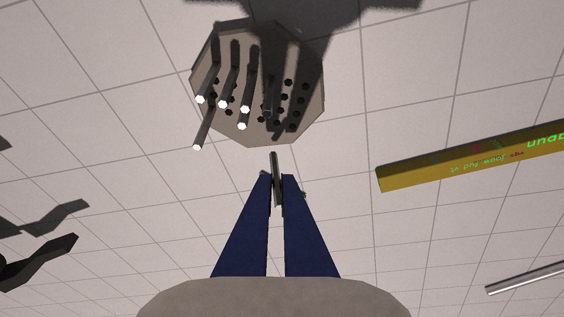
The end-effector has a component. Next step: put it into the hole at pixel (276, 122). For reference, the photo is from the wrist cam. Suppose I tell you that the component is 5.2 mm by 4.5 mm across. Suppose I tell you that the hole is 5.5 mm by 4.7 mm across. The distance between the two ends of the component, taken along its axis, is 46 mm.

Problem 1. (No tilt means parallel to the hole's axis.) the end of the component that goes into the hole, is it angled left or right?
left

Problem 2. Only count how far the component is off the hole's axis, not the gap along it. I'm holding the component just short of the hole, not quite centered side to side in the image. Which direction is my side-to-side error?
Leftward.

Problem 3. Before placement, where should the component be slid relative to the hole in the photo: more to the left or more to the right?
It should be slid more to the right.

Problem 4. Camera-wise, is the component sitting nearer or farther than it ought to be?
farther

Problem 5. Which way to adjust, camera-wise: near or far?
Near.
